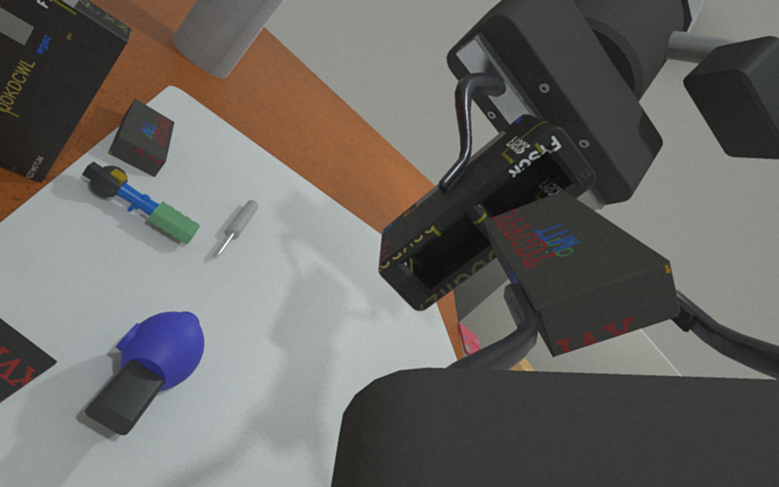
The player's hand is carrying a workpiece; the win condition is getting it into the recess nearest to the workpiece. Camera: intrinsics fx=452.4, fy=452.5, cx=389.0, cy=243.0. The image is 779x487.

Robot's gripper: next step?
Swing the workpiece's rear end 2° down in the image, pivoting on its tip. Turn it 19° counterclockwise, as seen from its rear end. Move the workpiece 1 mm right and 8 mm up in the image. Then slide it straight in.
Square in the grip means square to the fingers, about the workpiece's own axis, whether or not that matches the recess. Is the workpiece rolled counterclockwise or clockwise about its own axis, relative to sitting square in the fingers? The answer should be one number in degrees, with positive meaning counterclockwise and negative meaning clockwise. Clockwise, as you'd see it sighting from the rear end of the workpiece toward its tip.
24
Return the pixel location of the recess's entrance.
(526,195)
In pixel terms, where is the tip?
(528,223)
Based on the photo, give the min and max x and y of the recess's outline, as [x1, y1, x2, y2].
[479, 151, 574, 236]
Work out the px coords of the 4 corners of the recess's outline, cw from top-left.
(479,206), (549,151), (574,184), (504,236)
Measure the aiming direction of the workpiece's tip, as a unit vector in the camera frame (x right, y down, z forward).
[0.01, -0.34, 0.94]
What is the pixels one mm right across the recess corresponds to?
2.5
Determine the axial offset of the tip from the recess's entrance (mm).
11 mm
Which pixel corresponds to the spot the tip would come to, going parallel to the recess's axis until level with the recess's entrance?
(521,214)
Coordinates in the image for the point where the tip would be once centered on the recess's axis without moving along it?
(533,203)
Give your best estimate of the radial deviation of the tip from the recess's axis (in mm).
8 mm
